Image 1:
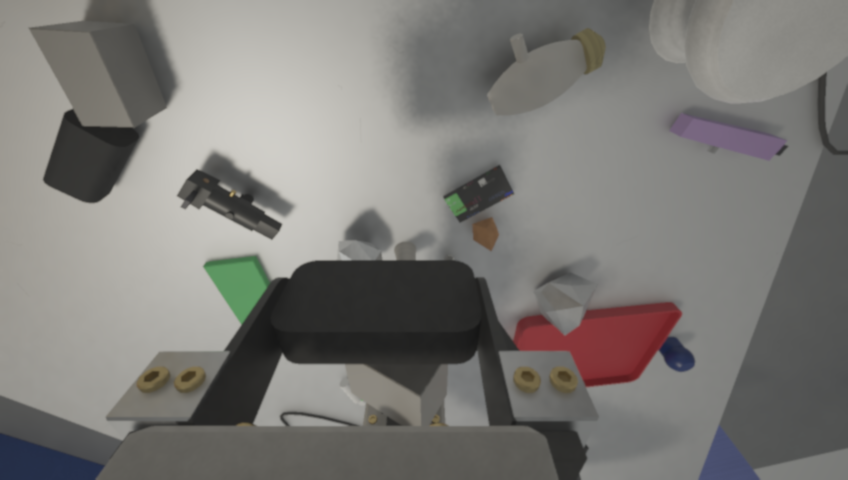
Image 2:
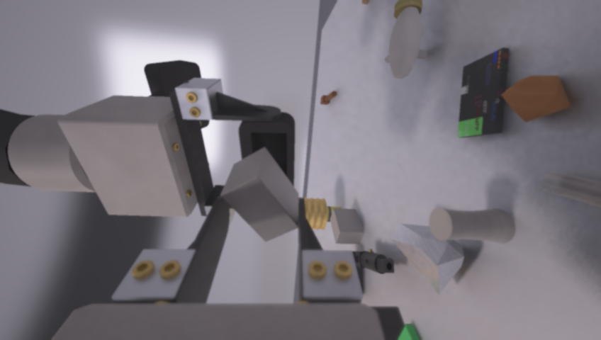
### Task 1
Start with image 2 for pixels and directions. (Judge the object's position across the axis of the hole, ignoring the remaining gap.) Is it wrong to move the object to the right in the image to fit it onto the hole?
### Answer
Yes
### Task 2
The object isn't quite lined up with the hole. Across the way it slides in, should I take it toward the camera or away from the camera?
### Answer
toward
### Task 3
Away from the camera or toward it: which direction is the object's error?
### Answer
Away from the camera.
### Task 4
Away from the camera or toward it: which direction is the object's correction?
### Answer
Toward the camera.
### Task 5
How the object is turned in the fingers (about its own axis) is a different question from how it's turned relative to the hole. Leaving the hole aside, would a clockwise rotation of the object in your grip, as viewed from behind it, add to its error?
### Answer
No
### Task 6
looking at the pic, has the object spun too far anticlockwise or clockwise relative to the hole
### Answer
anticlockwise
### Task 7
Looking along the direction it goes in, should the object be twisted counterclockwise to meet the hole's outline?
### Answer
No.
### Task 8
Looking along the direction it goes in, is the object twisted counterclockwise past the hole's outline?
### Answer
Yes.
